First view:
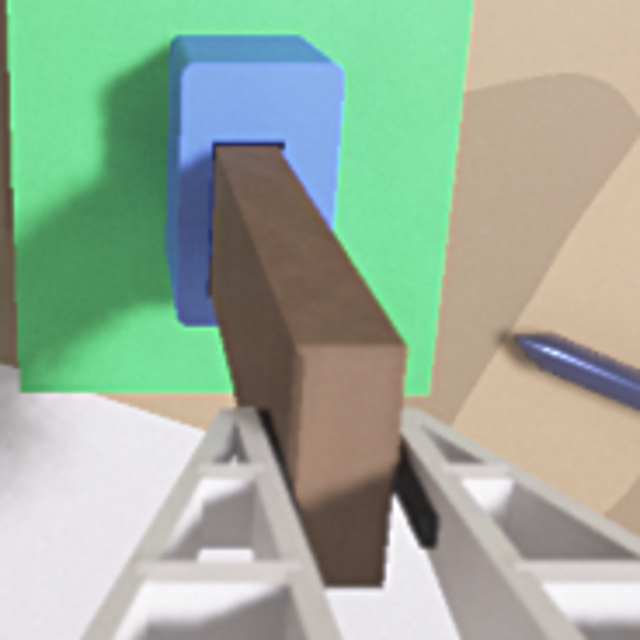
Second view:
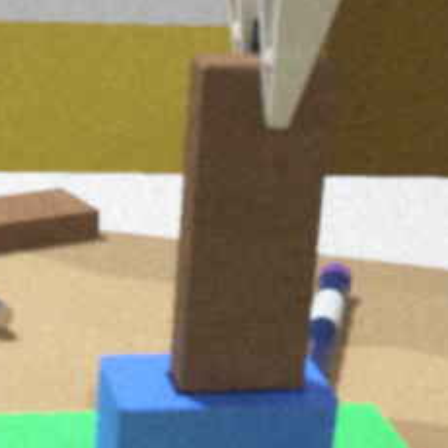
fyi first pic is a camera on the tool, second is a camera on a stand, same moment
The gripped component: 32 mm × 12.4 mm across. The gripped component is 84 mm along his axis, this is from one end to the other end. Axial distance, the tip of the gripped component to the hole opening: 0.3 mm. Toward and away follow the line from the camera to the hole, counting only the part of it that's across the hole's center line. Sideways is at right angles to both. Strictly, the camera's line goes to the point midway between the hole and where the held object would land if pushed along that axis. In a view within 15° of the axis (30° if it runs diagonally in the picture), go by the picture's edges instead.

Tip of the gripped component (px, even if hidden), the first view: (242, 221)
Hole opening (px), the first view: (245, 220)
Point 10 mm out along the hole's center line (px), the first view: (252, 239)
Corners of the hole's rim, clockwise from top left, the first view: (212, 140), (284, 140), (275, 297), (207, 297)
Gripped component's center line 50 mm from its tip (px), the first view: (288, 337)
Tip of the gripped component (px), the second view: (235, 381)
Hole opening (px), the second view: (235, 381)
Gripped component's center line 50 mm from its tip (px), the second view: (251, 195)
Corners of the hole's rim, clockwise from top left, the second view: (164, 371), (291, 368), (307, 392), (176, 396)
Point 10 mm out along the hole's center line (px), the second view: (238, 345)
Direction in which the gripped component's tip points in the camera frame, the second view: [-0.04, 0.94, 0.33]
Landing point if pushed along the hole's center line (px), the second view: (235, 382)
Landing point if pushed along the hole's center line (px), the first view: (242, 220)
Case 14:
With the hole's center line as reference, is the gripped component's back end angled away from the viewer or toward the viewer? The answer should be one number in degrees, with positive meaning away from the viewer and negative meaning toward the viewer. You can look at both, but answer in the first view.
-0.5
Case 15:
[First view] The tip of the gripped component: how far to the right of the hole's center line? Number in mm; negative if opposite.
-0.4
